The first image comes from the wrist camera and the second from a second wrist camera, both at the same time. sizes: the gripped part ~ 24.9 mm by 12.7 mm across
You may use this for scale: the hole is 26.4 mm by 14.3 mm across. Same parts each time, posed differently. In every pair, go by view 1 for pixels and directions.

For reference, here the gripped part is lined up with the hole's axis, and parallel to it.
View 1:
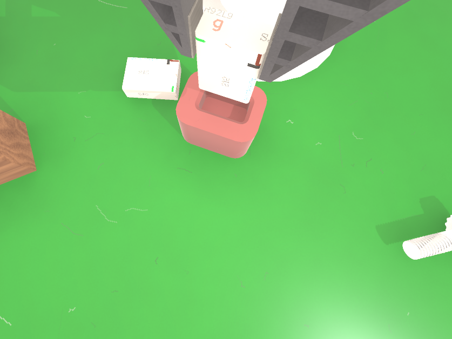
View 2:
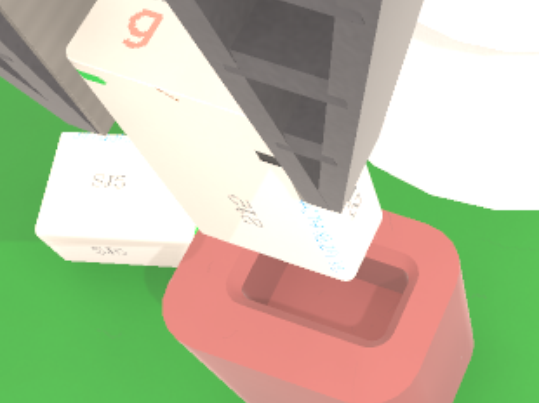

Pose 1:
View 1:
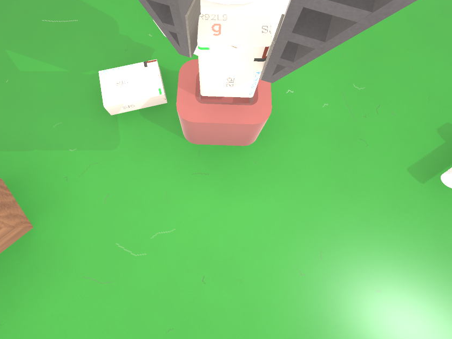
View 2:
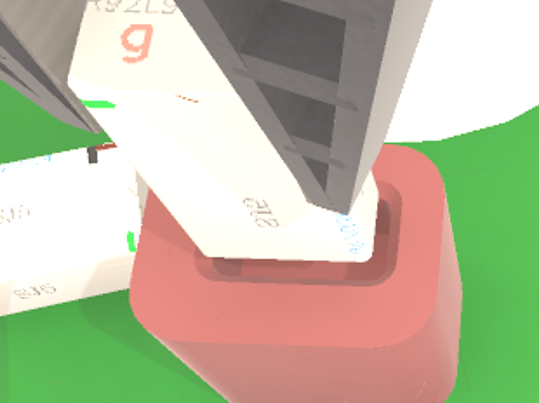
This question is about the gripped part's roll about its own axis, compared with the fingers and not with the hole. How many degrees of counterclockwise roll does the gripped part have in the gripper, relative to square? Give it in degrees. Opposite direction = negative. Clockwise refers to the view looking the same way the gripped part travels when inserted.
18

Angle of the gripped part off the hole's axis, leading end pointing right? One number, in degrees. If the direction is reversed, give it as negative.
0

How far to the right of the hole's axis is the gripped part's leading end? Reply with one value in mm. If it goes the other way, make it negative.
0.0

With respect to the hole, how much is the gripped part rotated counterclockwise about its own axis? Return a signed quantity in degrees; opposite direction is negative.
0
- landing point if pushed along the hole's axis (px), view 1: (226, 88)
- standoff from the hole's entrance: 3.5 mm

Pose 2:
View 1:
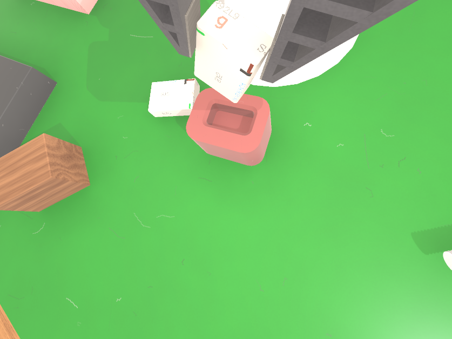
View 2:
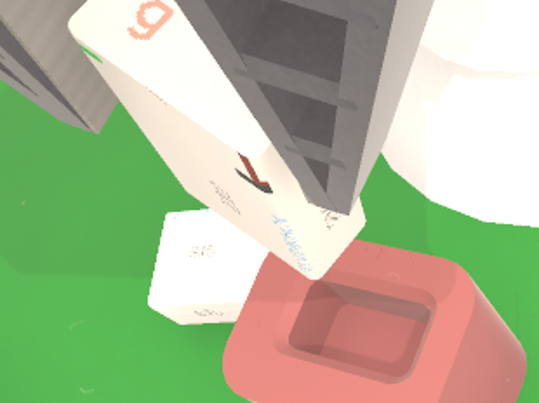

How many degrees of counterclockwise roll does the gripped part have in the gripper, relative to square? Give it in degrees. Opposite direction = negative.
-15

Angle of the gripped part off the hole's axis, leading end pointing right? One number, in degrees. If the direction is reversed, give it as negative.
-17

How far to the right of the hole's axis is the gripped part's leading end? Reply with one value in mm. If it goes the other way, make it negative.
4.2

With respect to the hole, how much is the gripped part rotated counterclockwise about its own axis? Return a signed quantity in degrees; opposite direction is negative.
-16
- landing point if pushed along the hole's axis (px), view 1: (232, 105)
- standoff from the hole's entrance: 29.2 mm
